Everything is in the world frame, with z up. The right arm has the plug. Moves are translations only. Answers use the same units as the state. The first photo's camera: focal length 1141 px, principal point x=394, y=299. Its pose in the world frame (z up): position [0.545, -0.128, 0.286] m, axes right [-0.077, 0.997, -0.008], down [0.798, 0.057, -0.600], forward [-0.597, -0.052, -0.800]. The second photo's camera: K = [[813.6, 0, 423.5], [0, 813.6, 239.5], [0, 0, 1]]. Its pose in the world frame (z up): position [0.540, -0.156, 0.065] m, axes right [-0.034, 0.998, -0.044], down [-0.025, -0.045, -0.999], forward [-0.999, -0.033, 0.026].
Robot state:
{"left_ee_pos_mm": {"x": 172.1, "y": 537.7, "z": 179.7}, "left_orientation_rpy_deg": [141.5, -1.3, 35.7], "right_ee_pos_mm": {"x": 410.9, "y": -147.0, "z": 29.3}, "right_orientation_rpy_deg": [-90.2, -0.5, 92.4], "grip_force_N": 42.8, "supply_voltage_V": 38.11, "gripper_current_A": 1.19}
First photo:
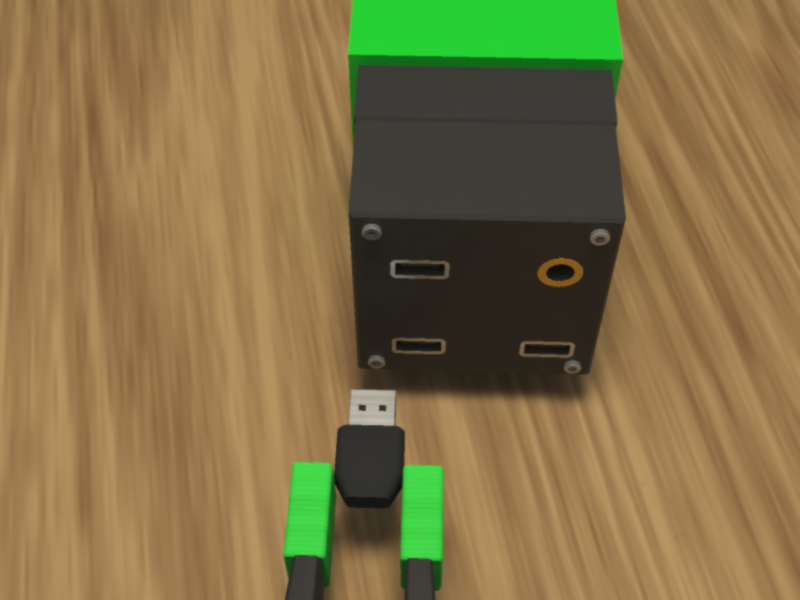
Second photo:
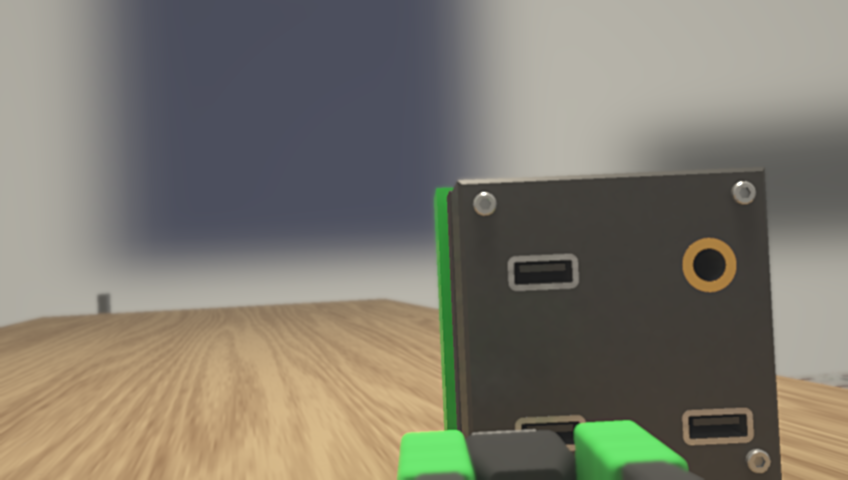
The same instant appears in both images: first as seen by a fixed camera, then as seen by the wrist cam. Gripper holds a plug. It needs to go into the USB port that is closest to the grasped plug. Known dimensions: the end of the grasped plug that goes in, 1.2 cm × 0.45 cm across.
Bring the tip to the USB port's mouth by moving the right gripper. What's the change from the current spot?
{"x": -17.8, "y": 10.7, "z": -2.5}
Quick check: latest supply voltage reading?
38.11 V
